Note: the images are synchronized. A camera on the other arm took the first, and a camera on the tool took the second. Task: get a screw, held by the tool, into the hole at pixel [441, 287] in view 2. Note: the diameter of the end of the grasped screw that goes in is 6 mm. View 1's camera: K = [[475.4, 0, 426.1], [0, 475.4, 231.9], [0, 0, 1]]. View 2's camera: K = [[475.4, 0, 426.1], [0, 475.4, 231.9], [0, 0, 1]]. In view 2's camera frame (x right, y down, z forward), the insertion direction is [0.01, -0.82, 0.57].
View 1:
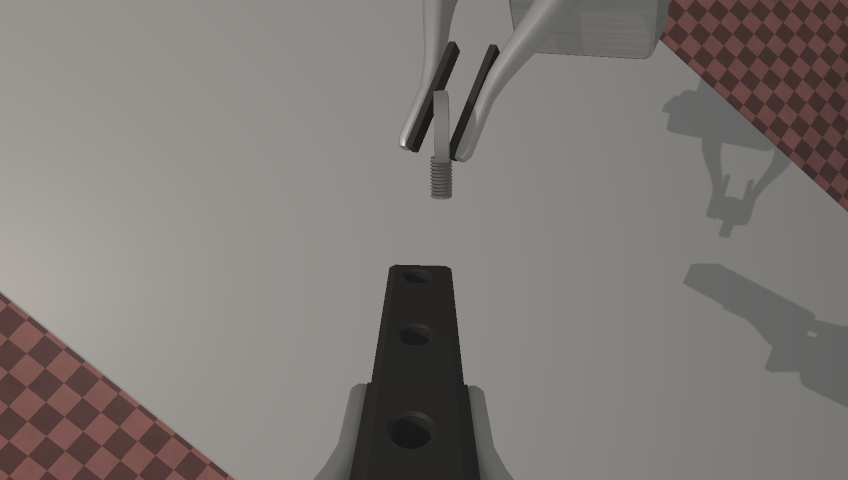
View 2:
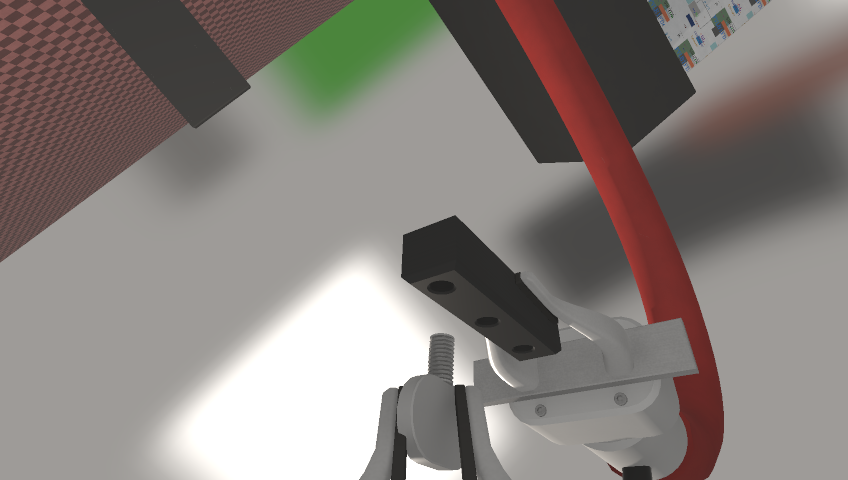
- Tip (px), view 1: [441, 196]
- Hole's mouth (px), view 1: [417, 275]
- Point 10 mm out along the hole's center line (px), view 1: [417, 241]
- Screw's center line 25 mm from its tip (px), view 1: [440, 101]
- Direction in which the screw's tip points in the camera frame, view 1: [0.02, 0.94, 0.35]
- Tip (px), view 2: [442, 337]
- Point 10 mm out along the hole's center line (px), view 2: [441, 321]
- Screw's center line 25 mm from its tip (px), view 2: [436, 453]
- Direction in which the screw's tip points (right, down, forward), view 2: [0.07, -0.82, 0.57]
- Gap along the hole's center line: 19.3 mm
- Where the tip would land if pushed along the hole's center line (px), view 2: [441, 266]
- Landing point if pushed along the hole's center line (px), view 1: [438, 260]

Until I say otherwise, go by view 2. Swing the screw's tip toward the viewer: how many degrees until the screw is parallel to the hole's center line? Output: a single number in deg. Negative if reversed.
0

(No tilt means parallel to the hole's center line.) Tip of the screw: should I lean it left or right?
Left.

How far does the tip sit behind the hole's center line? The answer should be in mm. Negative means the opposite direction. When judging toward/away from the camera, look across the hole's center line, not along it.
-11.4

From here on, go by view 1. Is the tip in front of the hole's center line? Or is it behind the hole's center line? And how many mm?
Behind, 9.7 mm

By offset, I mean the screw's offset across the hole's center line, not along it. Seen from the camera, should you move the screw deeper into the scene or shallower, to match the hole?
Shallower
